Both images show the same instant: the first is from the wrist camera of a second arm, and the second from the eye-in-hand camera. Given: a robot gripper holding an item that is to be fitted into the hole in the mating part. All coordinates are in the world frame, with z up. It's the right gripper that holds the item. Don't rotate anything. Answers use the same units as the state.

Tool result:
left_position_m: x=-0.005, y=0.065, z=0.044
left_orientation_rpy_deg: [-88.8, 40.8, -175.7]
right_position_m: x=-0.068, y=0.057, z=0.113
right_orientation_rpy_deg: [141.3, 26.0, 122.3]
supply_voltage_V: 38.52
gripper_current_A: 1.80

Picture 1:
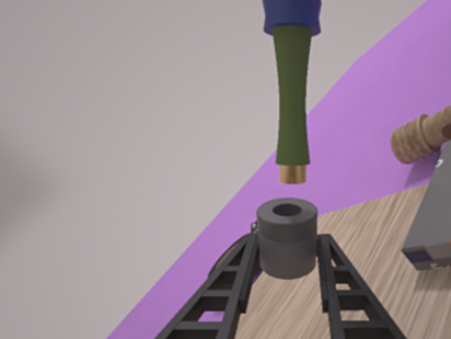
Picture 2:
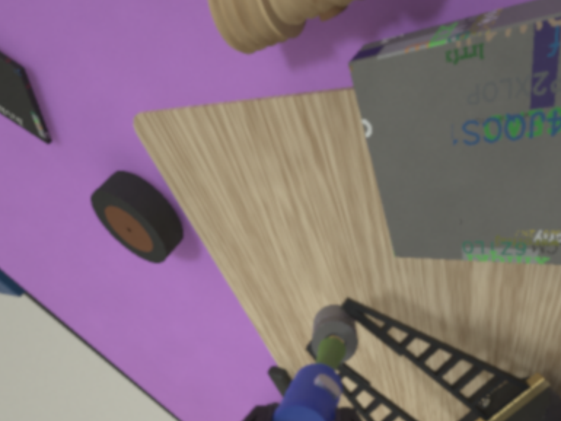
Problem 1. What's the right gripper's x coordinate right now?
-0.068

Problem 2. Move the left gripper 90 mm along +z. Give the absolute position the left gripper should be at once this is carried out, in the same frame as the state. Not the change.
x=-0.005, y=0.065, z=0.134

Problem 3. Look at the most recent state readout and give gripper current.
1.80 A
